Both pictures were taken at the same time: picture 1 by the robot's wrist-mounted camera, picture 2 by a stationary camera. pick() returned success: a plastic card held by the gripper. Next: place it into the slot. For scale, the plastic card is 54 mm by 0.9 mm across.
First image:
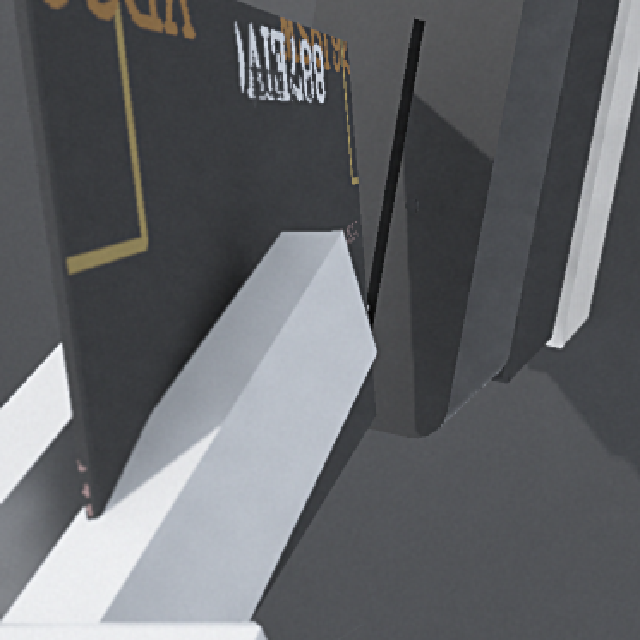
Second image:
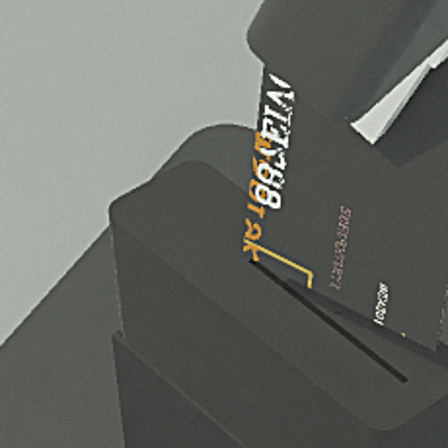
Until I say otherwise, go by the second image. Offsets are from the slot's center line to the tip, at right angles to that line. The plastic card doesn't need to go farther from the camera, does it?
Yes, it does.
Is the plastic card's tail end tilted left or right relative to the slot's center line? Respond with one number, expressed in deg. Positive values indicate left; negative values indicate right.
-8
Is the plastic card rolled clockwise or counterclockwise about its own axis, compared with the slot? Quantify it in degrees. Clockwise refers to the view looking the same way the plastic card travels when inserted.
counterclockwise, 13°
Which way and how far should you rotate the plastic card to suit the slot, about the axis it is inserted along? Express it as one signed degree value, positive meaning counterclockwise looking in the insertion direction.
-13°
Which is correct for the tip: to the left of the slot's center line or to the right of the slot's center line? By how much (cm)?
right, 0.29 cm
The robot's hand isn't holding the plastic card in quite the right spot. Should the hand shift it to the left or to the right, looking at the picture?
It should shift it to the left.
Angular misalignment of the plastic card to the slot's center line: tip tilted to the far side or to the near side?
near side
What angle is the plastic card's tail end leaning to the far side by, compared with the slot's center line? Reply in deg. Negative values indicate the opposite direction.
7
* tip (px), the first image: (359, 235)
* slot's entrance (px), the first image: (388, 200)
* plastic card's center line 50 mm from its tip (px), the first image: (256, 295)
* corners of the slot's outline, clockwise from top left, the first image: (413, 22), (424, 25), (365, 367), (355, 365)
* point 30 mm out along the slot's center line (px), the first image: (302, 212)
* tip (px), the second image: (338, 301)
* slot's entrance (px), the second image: (326, 318)
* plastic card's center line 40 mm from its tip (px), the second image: (359, 156)
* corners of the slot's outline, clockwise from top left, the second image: (249, 262), (255, 259), (407, 378), (401, 381)
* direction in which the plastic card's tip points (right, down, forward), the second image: [-0.16, 0.83, 0.53]
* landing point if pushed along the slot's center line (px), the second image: (339, 330)
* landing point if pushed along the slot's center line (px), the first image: (381, 230)
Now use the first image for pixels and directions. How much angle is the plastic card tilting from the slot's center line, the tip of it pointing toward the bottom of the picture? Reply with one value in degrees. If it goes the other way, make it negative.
-3
